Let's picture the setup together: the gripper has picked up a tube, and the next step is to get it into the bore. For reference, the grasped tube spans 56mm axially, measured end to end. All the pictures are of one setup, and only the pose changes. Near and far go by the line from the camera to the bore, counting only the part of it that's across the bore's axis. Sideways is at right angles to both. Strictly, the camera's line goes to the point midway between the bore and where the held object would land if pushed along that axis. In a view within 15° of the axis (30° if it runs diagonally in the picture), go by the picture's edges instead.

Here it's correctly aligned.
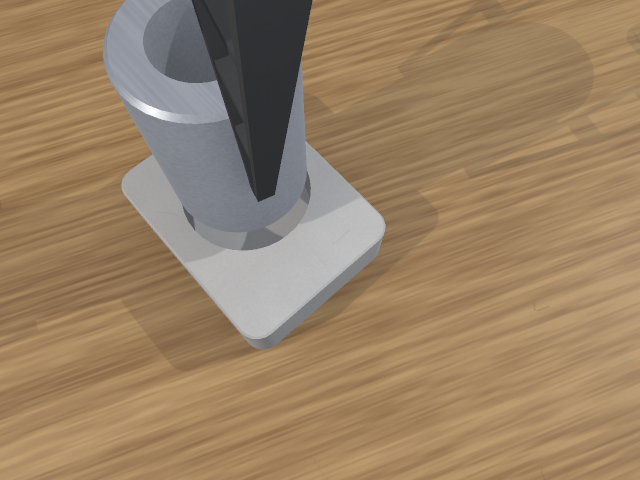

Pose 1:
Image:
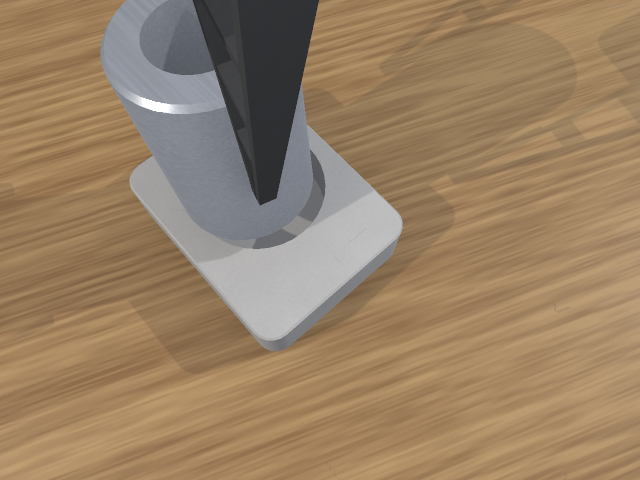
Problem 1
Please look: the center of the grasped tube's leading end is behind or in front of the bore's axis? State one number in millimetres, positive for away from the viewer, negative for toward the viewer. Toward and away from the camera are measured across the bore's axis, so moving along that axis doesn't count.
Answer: -0.9
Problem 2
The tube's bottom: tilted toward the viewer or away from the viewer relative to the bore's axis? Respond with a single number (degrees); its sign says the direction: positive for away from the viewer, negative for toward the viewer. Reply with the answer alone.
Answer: -5

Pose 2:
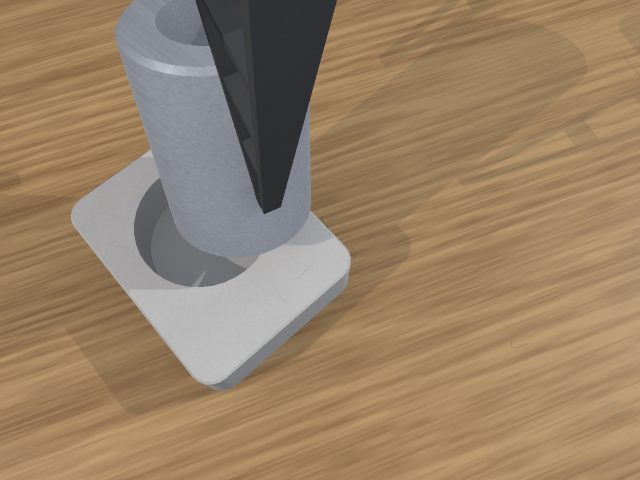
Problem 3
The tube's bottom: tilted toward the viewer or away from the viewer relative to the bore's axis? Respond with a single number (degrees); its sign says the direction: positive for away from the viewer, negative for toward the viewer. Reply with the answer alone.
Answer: -17

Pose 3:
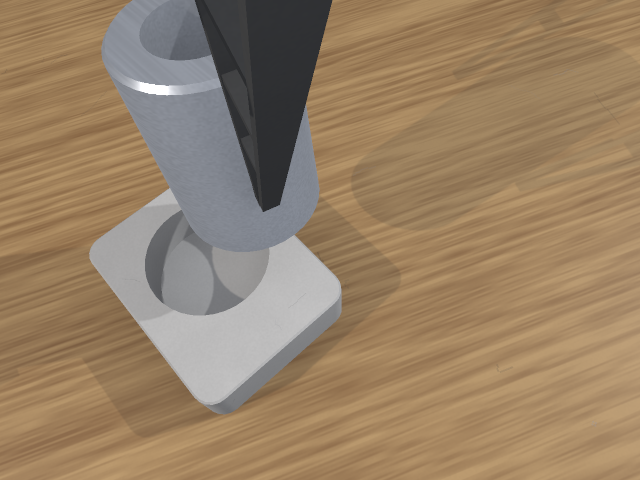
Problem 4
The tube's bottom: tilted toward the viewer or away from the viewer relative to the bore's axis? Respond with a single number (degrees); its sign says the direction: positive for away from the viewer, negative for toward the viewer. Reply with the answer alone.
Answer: -7
